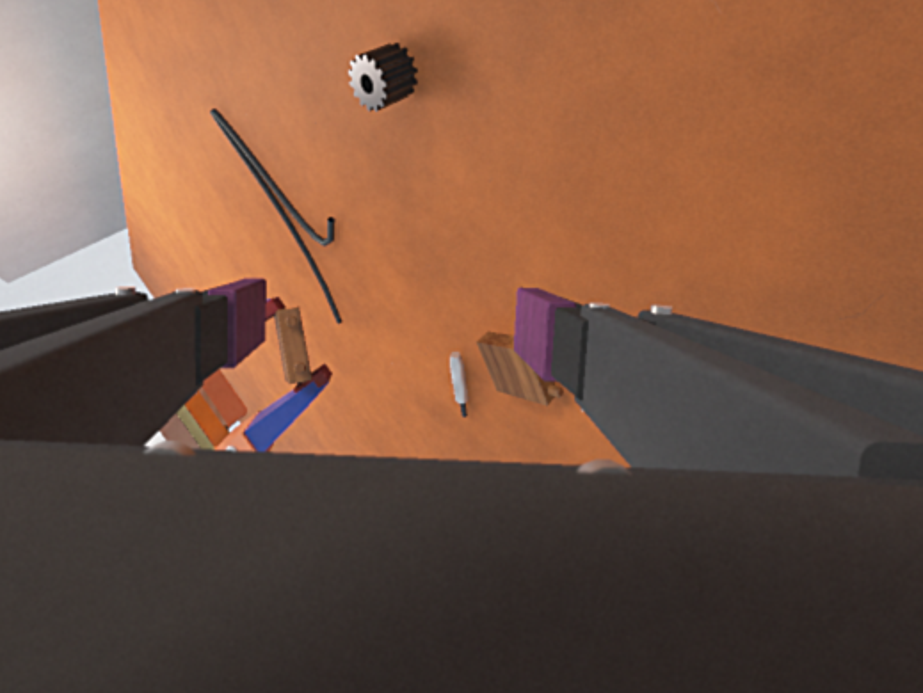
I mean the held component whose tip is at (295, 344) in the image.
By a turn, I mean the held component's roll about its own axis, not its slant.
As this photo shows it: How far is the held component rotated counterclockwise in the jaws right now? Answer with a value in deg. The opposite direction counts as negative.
-25
